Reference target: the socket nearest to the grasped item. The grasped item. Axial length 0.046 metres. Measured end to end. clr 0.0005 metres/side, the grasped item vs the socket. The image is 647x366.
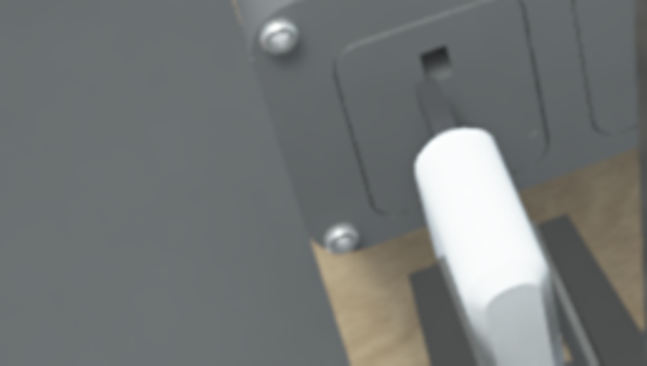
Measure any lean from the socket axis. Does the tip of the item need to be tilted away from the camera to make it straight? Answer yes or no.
yes
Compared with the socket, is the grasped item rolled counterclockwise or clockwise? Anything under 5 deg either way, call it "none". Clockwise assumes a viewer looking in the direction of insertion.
none
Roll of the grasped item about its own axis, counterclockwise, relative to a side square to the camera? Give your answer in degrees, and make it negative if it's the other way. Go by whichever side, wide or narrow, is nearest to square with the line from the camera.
-5
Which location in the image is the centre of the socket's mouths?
[446, 108]
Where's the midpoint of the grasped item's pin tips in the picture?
[435, 128]
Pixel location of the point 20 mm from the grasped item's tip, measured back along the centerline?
[470, 214]
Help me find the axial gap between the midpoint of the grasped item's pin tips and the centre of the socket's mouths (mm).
2 mm
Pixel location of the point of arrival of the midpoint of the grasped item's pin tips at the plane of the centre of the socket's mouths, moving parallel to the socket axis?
[433, 122]
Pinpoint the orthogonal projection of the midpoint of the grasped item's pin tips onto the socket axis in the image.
[449, 115]
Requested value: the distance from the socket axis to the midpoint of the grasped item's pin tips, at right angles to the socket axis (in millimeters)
4 mm
